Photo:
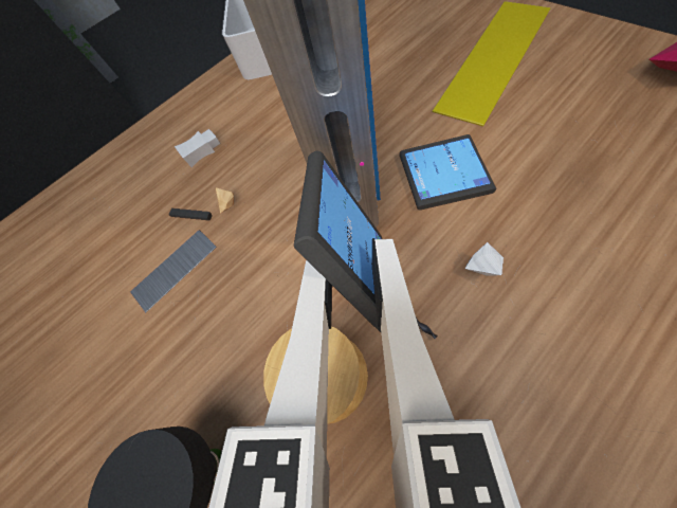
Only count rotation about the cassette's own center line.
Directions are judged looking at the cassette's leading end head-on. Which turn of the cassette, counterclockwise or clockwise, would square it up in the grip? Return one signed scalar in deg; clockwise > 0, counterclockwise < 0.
-29.5
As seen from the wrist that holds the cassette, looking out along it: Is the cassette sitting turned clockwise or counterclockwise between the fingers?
Counterclockwise
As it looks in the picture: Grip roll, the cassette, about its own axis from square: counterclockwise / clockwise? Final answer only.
Counterclockwise
